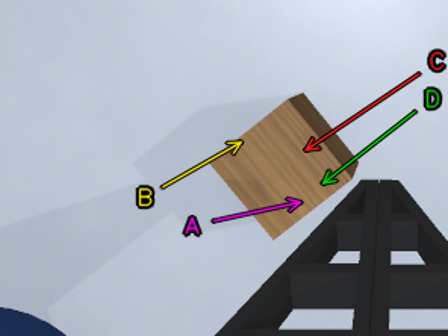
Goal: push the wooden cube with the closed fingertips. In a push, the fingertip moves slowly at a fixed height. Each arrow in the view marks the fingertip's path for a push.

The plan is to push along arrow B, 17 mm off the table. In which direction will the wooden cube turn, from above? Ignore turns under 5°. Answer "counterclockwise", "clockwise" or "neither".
clockwise
